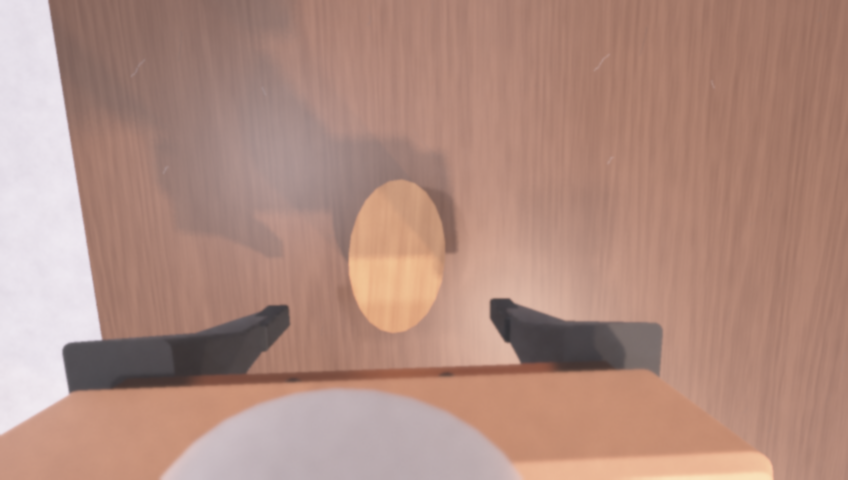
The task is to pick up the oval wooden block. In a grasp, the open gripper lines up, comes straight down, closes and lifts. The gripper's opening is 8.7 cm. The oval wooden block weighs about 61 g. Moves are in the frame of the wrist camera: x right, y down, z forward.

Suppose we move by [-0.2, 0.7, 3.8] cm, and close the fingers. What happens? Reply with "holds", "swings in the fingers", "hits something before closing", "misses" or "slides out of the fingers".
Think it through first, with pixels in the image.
Open fingertips: [314, 313] and [473, 308]
Their height above the table: 1.3 cm
Way in: clear.
The fingers overlap it by 3.0 cm from their tips.
They meet a corner or a slope.
That's too steep for friction to hold.
Answer: slides out of the fingers

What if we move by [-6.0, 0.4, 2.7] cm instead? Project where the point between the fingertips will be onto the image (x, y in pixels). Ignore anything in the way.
[280, 309]

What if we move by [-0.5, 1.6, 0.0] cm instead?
[379, 349]

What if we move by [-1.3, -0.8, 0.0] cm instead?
[360, 295]

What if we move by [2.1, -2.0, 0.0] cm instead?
[439, 267]

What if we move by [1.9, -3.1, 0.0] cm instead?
[434, 242]

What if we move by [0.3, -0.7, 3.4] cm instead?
[403, 285]
